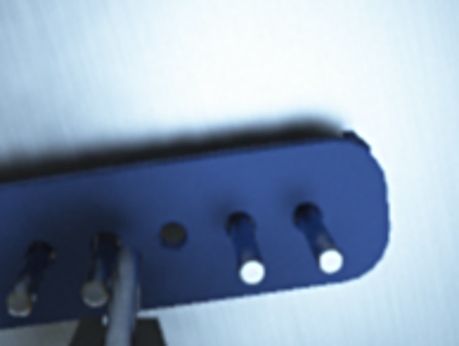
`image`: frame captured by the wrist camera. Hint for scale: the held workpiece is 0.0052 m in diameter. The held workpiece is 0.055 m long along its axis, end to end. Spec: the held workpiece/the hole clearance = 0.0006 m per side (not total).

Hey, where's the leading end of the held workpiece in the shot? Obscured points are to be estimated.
(129, 256)

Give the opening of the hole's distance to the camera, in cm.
18.4 cm

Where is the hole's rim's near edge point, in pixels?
(174, 222)

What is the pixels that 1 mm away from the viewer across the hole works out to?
4.2

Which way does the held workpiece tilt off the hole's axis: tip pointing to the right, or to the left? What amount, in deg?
0°

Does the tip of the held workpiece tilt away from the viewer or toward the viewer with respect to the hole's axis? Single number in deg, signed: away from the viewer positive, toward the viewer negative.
0

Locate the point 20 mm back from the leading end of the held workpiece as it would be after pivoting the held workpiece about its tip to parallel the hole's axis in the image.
(124, 293)

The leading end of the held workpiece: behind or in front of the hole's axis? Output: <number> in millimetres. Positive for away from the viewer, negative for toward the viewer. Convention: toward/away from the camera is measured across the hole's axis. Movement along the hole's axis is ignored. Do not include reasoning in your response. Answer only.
-1

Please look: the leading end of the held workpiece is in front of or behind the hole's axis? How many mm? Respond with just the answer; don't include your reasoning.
1 mm in front

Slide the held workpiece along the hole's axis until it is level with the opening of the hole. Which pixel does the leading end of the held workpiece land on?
(133, 230)

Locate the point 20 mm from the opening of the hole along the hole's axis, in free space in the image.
(173, 267)
